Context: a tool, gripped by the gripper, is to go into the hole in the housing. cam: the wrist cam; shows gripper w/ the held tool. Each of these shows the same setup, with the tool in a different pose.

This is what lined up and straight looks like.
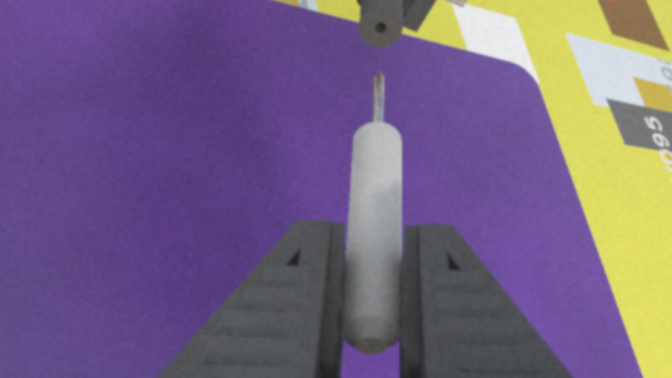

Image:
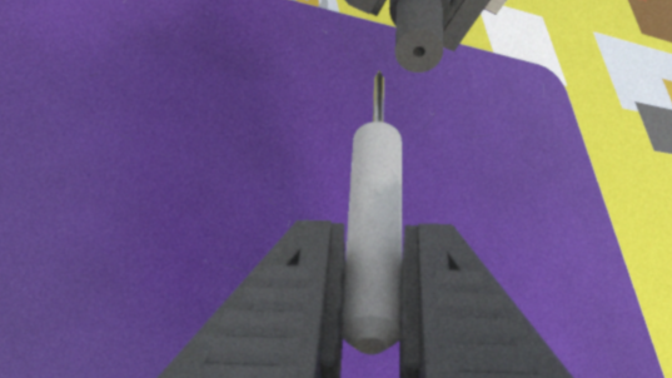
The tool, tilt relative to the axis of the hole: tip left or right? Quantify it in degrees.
1.1° left
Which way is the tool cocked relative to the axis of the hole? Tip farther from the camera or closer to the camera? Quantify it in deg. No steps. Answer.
1.1° farther
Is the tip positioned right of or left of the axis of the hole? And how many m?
0.0071 m left
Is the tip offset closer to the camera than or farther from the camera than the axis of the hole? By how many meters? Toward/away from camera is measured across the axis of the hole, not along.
0.0039 m farther
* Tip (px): (379, 70)
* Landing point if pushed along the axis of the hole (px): (379, 70)
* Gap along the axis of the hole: 0.0002 m

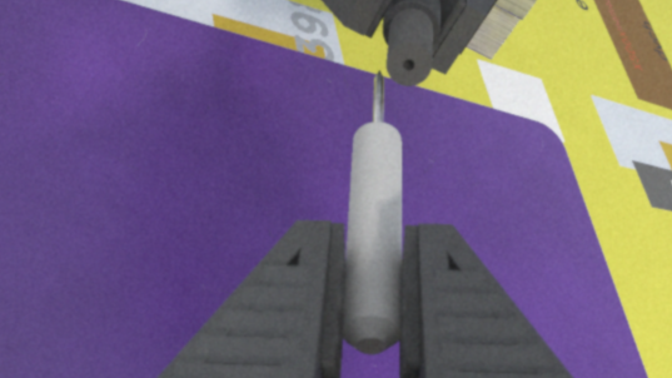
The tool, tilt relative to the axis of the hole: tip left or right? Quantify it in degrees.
2.6° left
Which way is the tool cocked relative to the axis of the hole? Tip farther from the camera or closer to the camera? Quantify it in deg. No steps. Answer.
4.8° closer
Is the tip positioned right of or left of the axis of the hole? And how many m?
0.0054 m left
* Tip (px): (379, 70)
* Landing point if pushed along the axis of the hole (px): (380, 62)
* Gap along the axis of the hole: 0.0028 m

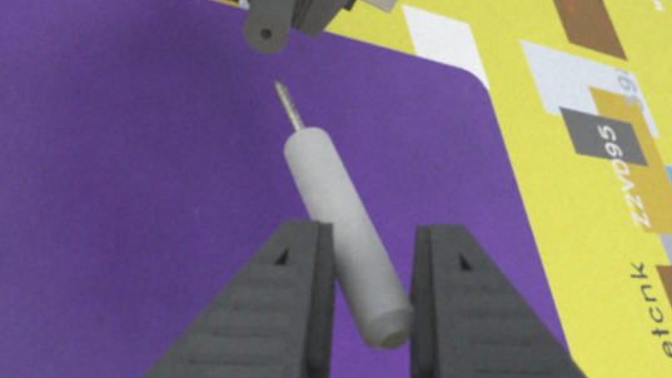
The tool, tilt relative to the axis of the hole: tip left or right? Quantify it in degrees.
20.1° left
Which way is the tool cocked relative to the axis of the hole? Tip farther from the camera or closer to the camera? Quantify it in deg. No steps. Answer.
6.4° farther
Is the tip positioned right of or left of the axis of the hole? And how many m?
0.0036 m right
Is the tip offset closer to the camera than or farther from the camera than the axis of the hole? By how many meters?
0.0002 m farther
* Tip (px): (276, 79)
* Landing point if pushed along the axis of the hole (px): (283, 39)
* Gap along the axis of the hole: 0.0131 m
